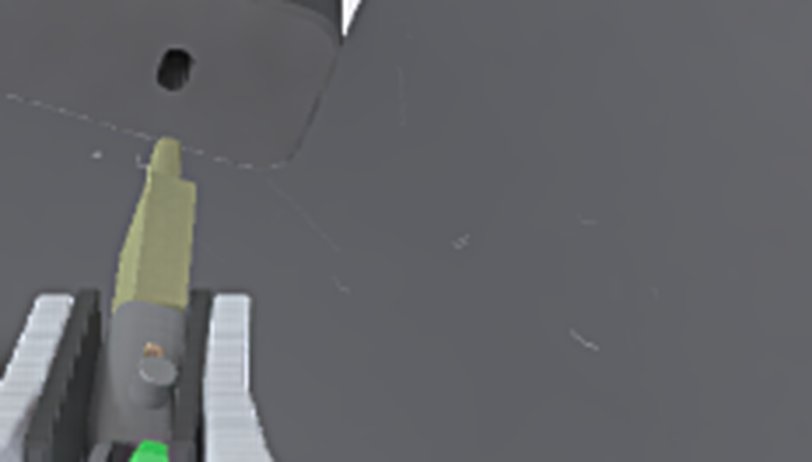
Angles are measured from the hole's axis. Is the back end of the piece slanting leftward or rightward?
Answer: It slants rightward.
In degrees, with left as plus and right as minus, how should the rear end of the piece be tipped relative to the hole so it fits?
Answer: +1.8°
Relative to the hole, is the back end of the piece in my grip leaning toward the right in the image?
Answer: Yes
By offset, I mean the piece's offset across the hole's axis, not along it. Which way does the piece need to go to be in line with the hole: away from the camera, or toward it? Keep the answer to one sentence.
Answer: It needs to go toward the camera.
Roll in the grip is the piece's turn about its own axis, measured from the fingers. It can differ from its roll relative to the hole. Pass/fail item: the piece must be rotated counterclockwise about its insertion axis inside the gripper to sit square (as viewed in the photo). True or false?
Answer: True
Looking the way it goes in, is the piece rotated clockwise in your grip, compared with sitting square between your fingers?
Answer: Yes
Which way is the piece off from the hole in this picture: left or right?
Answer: right
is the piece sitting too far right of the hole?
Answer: yes
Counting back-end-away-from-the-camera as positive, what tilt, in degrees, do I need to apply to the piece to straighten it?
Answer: 4.1 degrees
